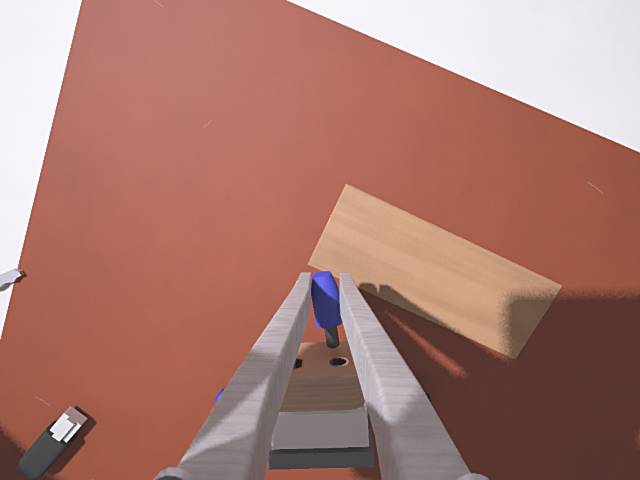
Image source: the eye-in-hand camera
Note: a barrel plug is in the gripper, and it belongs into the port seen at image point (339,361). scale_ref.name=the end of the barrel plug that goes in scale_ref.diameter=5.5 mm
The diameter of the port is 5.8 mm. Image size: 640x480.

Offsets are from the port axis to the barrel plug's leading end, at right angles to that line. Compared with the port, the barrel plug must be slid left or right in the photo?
Right

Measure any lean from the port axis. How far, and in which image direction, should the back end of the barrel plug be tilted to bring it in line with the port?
5° to the right

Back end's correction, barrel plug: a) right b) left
a

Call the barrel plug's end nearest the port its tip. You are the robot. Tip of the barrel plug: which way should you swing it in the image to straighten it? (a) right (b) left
b

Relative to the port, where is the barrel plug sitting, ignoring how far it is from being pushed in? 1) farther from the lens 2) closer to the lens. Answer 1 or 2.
1

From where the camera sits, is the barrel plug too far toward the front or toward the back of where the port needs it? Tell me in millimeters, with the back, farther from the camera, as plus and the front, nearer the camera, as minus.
+9.7 mm

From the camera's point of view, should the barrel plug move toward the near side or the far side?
Toward the near side.
